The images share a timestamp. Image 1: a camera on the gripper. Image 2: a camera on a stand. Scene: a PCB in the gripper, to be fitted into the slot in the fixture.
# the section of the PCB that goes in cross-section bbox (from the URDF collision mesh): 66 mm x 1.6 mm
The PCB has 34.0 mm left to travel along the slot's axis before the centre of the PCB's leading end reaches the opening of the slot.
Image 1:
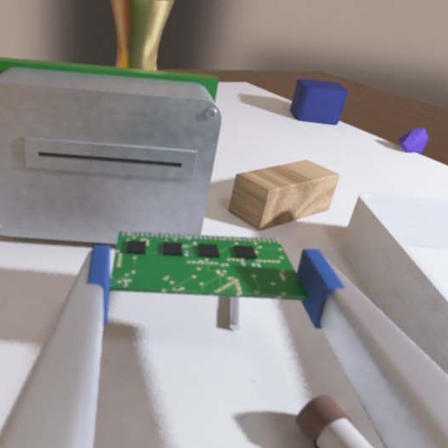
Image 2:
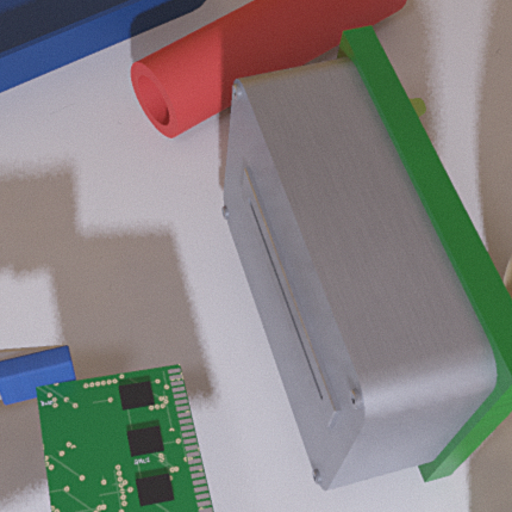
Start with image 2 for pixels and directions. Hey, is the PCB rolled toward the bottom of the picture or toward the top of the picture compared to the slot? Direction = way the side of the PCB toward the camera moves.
up
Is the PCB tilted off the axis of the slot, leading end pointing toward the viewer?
no
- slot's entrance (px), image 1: (110, 159)
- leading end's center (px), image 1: (197, 236)
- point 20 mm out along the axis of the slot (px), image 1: (108, 177)
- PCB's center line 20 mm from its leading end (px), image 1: (201, 260)
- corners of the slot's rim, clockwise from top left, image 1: (39, 151), (180, 162), (180, 167), (39, 156)
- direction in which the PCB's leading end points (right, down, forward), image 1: [0.05, -0.40, 0.92]
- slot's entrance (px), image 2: (283, 292)
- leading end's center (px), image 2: (204, 471)
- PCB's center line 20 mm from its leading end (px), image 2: (133, 484)
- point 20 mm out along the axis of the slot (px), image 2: (216, 308)
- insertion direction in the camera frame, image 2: [0.96, -0.22, 0.15]
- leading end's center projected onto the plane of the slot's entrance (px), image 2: (320, 440)
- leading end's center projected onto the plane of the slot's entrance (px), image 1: (188, 199)
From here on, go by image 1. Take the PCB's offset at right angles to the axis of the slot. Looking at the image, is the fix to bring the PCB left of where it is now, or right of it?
The fix is to bring it left.
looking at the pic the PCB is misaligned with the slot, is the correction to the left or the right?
to the left
